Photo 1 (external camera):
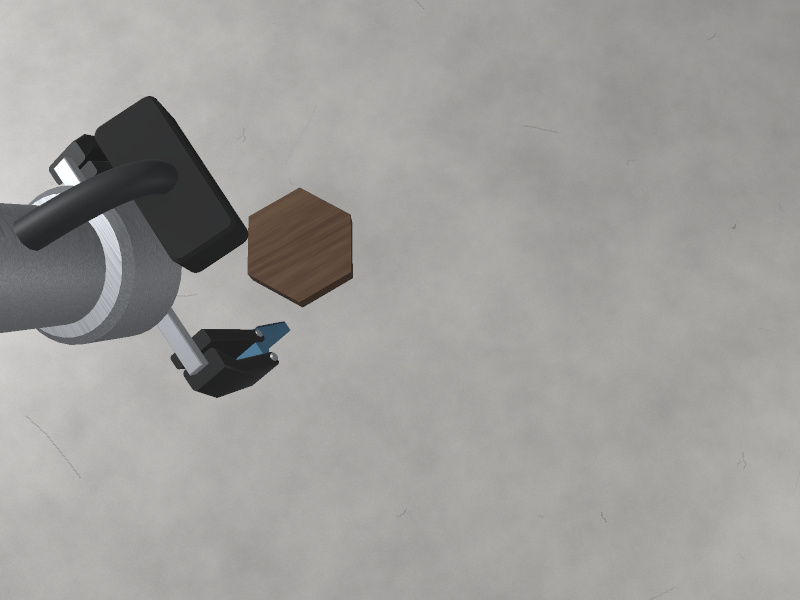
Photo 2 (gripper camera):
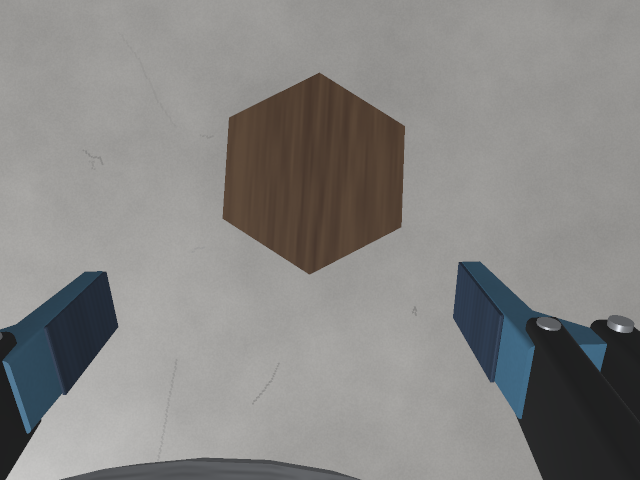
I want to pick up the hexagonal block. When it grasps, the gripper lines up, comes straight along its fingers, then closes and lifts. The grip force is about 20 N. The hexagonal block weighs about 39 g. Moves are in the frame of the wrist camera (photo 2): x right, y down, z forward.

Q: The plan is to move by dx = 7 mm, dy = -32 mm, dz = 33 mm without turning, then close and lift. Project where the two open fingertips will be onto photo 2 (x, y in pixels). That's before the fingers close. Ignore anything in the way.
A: (175, 202) and (447, 195)

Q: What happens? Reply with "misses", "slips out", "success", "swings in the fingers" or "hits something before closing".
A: success

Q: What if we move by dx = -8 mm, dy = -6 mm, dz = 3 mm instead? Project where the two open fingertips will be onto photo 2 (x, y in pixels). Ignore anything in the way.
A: (90, 280) and (426, 271)

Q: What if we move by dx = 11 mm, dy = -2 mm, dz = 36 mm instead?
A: (186, 280) and (455, 273)

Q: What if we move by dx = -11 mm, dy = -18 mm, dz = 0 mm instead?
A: (76, 238) and (419, 229)
